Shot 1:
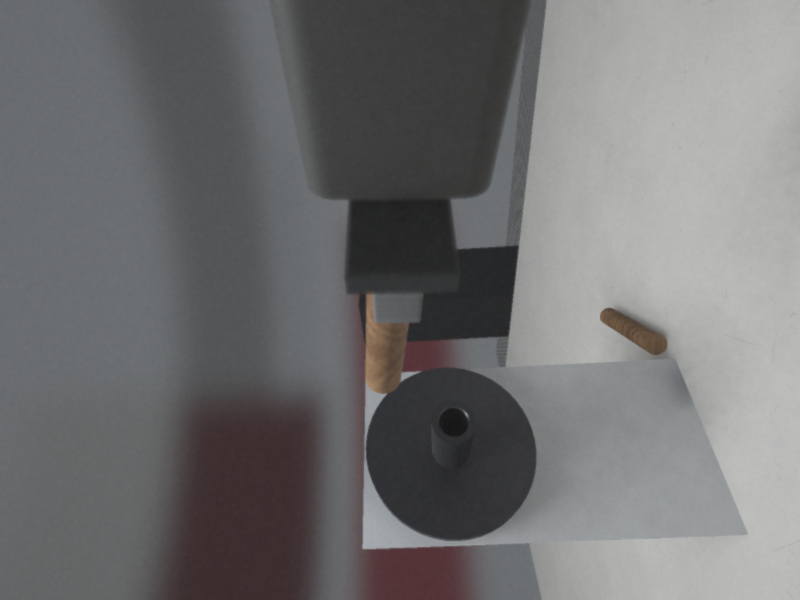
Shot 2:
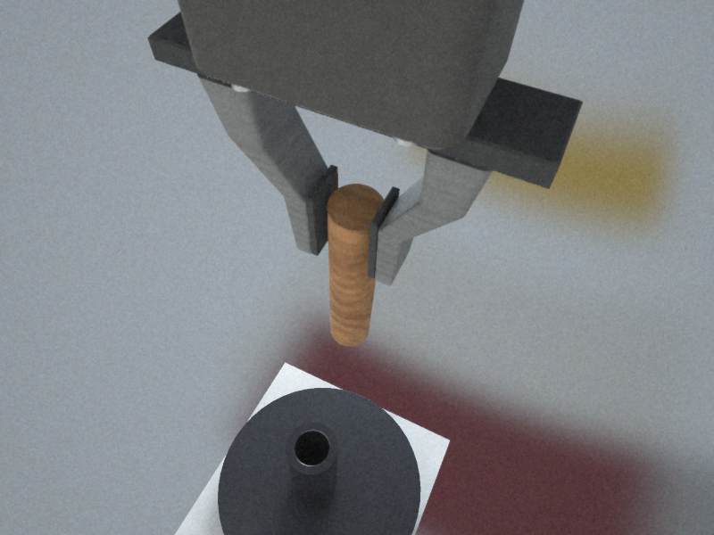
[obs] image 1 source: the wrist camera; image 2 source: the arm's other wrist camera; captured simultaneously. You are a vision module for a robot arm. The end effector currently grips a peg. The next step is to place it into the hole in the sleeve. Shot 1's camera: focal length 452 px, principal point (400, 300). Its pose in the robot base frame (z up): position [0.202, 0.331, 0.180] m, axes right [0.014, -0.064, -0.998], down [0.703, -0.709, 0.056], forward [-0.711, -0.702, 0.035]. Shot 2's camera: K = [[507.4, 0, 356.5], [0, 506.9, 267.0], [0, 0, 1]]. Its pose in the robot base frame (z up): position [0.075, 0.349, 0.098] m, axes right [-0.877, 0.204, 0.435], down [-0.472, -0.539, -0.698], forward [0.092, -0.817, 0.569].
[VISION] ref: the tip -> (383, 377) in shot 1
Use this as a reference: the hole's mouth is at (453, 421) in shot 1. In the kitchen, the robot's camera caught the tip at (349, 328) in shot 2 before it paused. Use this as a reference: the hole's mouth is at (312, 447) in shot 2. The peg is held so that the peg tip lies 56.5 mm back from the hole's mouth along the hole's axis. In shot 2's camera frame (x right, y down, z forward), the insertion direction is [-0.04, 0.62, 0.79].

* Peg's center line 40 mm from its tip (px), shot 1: (387, 325)
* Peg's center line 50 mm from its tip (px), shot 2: (353, 266)
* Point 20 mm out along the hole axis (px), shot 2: (310, 431)
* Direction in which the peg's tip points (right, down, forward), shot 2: [-0.03, 0.50, 0.87]
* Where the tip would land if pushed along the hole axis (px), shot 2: (346, 388)
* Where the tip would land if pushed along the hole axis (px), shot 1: (392, 422)
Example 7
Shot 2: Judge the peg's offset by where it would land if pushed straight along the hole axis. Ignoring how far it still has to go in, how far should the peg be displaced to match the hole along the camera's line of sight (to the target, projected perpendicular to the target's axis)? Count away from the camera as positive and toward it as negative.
-28.2 mm
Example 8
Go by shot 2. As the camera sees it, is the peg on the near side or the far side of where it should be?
the far side
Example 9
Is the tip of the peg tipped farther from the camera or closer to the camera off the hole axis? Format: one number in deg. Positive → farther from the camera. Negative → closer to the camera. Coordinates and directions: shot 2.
8
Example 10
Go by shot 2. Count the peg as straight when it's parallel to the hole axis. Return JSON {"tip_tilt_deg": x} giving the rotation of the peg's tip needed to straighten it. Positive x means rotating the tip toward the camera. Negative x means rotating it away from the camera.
{"tip_tilt_deg": 8}
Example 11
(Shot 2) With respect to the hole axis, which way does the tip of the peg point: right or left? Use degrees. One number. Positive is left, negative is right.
-1
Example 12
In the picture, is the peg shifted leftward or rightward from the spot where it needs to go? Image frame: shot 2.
It's shifted rightward.
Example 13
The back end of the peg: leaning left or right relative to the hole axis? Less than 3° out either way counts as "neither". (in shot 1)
Right
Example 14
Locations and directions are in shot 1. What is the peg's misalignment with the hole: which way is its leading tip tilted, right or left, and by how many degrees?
Left, 7 degrees
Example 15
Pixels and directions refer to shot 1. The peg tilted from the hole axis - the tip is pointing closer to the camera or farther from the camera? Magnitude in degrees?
Closer, 3°
